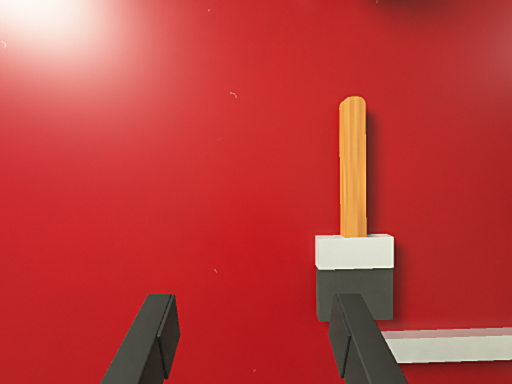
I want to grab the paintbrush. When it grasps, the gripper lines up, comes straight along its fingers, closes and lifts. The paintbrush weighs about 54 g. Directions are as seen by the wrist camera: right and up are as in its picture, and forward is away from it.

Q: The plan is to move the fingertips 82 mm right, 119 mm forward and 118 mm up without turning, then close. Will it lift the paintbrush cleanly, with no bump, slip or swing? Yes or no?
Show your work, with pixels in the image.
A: Open fingertips: [316, 110] and [393, 110]
Their height above the table: 10 mm
Way in: clear.
The fingers overlap it by 6 mm from their tips.
Width at the pads: 17 mm
Once gripped, the pads press on it head-on.
Weight: about 54 g
Center of mass: [353, 238]
The pads can hold that.
Answer: Yes
